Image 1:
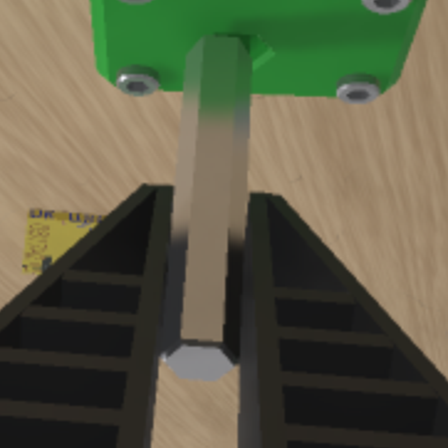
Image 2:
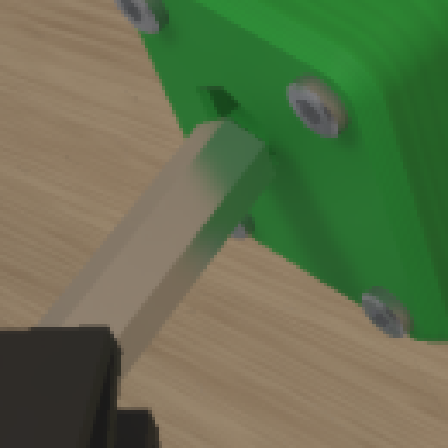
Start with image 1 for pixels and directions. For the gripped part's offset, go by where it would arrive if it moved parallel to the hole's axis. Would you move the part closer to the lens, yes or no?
No
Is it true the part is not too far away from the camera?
Yes
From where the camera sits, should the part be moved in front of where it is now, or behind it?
behind
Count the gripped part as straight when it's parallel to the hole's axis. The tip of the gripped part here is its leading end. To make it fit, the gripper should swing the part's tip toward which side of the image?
Left
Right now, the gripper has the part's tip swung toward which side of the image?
Right
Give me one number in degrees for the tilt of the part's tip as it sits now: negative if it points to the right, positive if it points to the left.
-2°
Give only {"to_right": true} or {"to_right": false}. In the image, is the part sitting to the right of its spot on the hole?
{"to_right": false}
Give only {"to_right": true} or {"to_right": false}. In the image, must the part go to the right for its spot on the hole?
{"to_right": true}
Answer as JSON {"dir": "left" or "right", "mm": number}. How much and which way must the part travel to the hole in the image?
{"dir": "right", "mm": 1.8}
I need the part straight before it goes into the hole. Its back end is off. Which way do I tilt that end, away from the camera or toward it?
Away from the camera.
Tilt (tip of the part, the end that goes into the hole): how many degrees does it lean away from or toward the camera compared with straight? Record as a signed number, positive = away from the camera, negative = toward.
16°
